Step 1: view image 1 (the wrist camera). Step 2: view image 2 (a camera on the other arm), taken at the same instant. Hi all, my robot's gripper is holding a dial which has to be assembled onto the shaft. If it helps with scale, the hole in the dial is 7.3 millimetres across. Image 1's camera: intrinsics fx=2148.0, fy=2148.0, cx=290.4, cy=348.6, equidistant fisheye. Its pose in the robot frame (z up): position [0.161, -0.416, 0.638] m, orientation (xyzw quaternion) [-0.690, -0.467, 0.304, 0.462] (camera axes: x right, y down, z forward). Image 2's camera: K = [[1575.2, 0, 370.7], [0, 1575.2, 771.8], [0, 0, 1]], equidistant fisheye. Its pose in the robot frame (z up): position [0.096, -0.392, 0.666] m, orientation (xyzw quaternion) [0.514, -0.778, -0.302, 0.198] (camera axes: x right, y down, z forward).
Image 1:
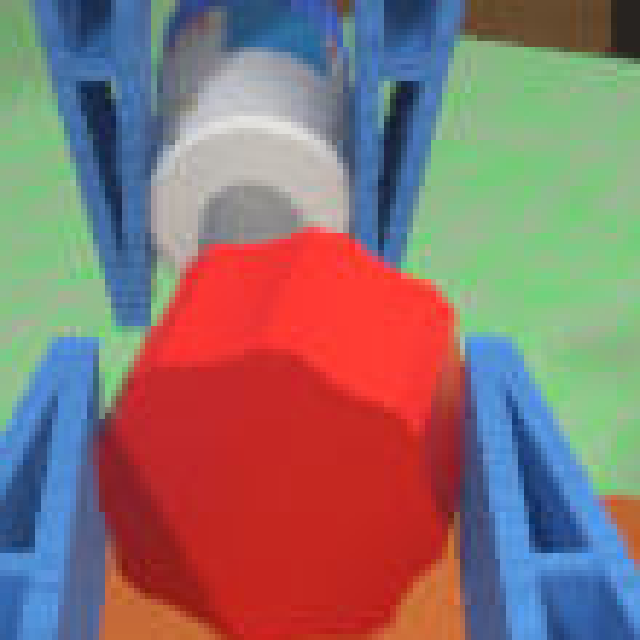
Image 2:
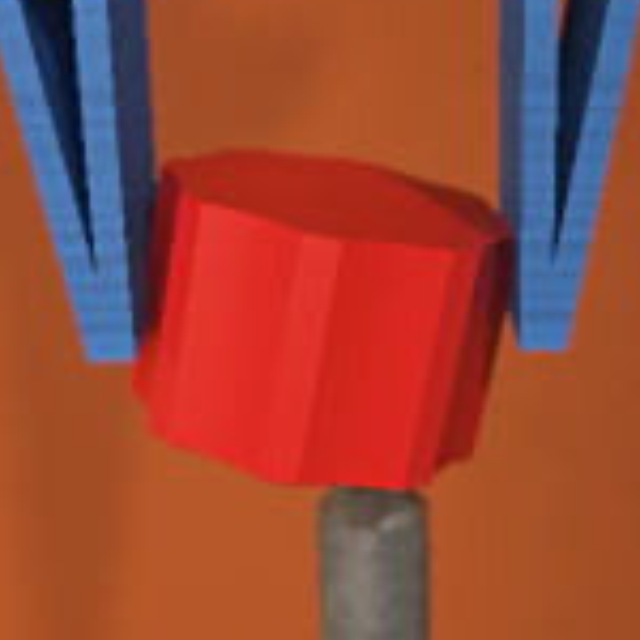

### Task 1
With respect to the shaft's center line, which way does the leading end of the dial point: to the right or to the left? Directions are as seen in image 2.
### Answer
left

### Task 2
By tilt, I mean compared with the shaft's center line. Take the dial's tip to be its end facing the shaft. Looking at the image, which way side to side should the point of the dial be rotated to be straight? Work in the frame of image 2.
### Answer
Right

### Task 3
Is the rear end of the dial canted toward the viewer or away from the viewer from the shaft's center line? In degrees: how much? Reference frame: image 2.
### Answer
toward, 1°

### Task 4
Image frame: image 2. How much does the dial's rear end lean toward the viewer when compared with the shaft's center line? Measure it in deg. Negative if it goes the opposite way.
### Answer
1

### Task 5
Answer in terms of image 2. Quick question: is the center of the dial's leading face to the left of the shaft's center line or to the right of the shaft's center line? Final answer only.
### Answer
left

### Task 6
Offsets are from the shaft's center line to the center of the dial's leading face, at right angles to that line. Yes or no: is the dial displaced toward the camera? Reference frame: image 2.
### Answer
Yes

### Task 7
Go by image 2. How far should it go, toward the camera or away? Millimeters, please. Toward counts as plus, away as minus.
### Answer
-5 mm
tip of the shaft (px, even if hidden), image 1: (246, 394)
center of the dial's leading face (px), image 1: (311, 375)
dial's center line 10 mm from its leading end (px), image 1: (275, 472)
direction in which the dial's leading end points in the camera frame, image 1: [0.20, -0.51, 0.84]
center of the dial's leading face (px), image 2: (301, 420)
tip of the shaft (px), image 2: (371, 480)
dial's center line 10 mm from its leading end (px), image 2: (333, 251)
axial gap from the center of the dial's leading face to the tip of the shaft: 6 mm
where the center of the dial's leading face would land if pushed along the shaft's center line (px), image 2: (306, 517)
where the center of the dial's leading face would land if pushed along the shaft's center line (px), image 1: (310, 321)

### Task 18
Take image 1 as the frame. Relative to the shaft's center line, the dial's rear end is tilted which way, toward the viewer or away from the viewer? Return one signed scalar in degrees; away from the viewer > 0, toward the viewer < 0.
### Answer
0

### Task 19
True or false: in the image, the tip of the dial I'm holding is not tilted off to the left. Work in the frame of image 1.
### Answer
True

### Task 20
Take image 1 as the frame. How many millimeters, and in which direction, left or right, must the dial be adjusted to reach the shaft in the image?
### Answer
4 mm, left
